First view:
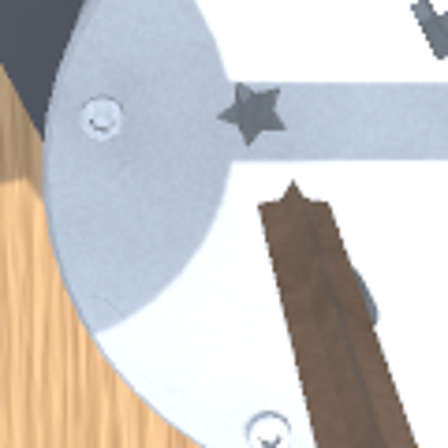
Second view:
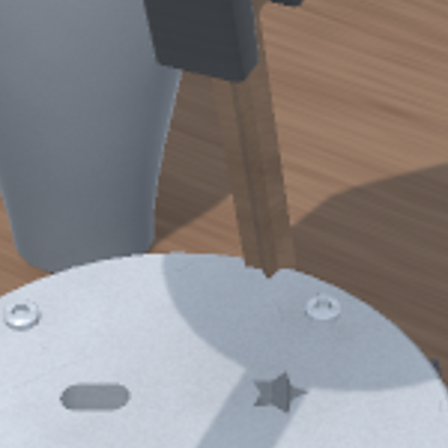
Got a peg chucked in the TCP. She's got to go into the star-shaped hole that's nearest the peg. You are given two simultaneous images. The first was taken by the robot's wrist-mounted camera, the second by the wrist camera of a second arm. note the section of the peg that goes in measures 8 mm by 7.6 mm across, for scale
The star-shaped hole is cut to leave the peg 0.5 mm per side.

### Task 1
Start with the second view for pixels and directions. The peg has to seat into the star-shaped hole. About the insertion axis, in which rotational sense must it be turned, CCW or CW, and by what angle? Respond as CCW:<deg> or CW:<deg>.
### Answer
CCW:26

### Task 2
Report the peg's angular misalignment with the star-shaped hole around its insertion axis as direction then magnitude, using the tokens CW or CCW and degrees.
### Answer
CW 26

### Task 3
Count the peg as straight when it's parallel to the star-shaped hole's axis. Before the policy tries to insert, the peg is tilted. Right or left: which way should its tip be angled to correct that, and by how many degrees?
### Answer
Left, 6 degrees

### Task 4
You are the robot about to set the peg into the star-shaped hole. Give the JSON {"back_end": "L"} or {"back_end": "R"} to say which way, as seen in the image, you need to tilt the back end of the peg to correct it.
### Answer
{"back_end": "R"}

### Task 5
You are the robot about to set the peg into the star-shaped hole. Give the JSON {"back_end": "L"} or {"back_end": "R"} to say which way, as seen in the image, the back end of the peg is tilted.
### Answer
{"back_end": "L"}

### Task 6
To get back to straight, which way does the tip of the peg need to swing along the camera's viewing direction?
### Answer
Toward the camera

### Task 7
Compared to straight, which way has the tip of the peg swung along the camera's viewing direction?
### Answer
Away from the camera

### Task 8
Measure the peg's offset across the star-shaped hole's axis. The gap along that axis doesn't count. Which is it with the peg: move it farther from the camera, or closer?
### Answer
Move it farther from the camera, 2.9 mm.
